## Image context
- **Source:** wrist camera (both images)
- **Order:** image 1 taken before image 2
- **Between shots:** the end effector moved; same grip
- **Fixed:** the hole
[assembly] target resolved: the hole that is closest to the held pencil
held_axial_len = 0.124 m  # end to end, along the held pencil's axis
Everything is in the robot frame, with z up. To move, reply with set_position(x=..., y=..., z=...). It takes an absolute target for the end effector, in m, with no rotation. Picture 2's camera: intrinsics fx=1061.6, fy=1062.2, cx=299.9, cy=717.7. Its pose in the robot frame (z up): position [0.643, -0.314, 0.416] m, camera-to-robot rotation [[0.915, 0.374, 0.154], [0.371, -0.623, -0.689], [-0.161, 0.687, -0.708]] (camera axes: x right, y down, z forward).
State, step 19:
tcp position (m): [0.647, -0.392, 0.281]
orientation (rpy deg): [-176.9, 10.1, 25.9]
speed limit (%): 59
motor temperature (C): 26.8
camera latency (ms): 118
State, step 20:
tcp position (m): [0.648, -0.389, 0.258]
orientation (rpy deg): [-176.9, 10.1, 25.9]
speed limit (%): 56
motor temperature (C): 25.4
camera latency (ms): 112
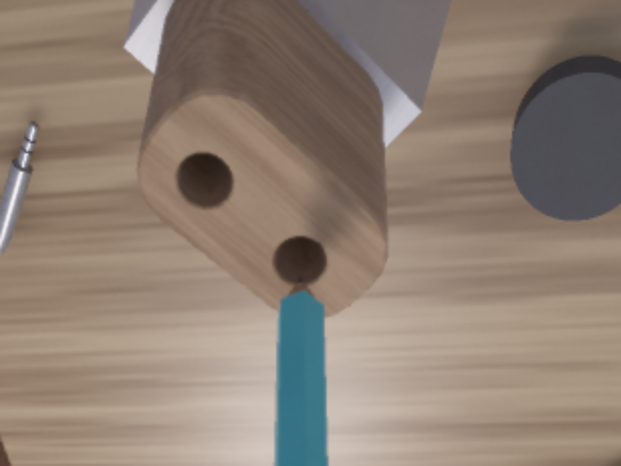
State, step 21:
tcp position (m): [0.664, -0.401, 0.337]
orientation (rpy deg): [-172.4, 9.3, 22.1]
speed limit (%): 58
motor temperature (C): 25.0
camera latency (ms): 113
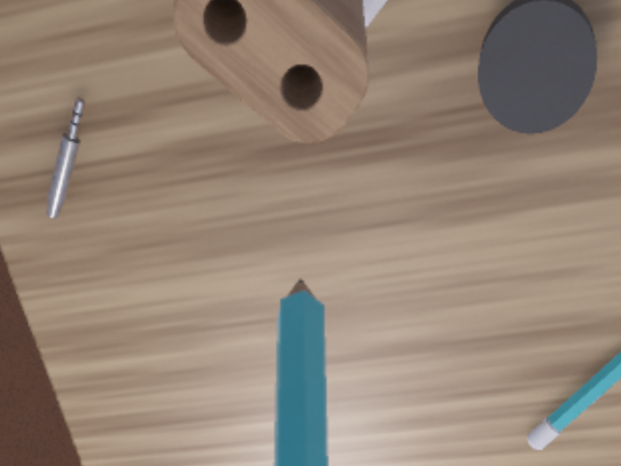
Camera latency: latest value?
113 ms
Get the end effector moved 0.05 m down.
set_position(x=0.664, y=-0.401, z=0.287)
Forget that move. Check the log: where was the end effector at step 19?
[0.647, -0.392, 0.281]
